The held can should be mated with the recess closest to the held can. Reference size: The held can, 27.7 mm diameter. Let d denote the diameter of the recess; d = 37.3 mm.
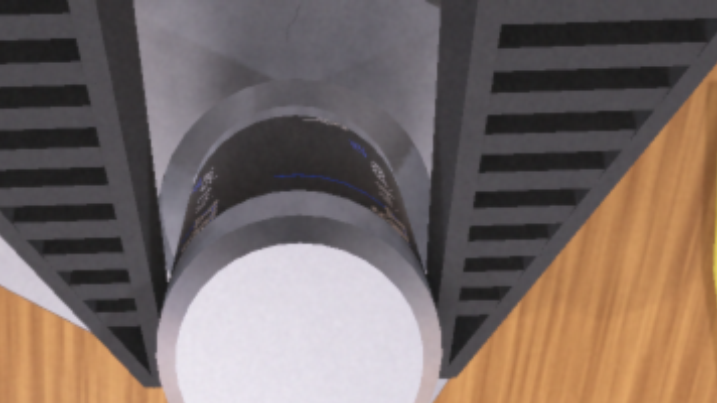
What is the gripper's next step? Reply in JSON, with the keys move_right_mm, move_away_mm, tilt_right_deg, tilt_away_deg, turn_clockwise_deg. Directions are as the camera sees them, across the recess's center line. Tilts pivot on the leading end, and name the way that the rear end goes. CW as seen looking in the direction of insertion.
{"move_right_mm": 0.1, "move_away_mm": 2.2, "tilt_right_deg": 0, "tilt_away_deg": 0, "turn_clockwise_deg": 0}

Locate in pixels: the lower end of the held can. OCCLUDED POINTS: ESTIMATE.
x=295, y=211

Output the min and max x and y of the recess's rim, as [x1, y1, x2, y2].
[157, 80, 435, 354]

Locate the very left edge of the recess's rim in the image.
x=157, y=230

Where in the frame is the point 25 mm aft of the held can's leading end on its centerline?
x=297, y=273

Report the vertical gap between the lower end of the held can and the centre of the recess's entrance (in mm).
1.3

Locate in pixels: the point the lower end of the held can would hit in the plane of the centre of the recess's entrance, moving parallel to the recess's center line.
x=295, y=208
